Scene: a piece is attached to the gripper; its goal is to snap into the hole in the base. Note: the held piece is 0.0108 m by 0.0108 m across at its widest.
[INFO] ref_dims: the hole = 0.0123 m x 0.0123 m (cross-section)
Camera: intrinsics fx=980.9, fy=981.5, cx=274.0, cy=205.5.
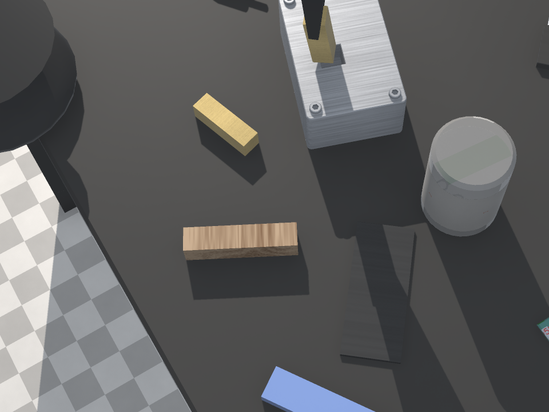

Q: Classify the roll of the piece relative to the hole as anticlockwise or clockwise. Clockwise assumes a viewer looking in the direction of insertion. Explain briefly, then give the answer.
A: Across its tip, its midline runs from [314, 52] to [334, 53]
Matched to the hole, that would run from [314, 56] to [334, 50]
So it's rolled about 20° clockwise
Final answer: clockwise
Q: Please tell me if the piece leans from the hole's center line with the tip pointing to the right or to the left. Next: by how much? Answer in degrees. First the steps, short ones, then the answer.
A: Tip at [324, 53]
10 mm back along its center line: [322, 43]
If it were straight, that would be at [324, 42]
The difference has a component of 2.3 px to the left
At about 1.97 px/mm, that's 2.3 / 1.97 = 1.2 mm
Its upper end leans asin(1.2 / 10) = 7° that way, so its tip points to the right
Final answer: right, 7°
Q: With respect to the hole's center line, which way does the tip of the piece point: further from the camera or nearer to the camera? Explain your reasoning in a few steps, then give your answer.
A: Tip at [324, 53]
10 mm back along its center line: [322, 43]
If it were straight, that would be at [324, 42]
The difference has a component of 1.4 px nearer to the camera
At about 1.64 px/mm, that's 1.4 / 1.64 = 0.9 mm
Its upper end leans asin(0.9 / 10) = 5° that way, so its tip points further from the camera
Final answer: further
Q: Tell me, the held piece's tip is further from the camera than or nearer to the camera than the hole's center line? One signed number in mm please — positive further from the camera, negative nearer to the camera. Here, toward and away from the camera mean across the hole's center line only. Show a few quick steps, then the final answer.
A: Tip at [324, 53], hole at [331, 55]
Gap along the axis ≈ 3.8 mm
Pushed straight in, it lands at [324, 57]
Its miss has a component of 1.7 px nearer to the camera
Scale that way ≈ 1.61 px/mm
Offset = 1.7 / 1.61 = 1.1 mm
Final answer: -1.1
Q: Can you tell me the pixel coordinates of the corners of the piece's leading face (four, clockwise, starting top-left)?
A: [315, 43], [336, 44], [333, 63], [312, 62]
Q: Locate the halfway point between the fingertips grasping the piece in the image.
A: [316, 24]
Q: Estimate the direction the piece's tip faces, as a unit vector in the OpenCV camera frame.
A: [0.16, 0.35, 0.92]
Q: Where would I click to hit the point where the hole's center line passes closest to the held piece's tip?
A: [331, 51]
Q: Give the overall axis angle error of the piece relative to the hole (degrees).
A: 8°
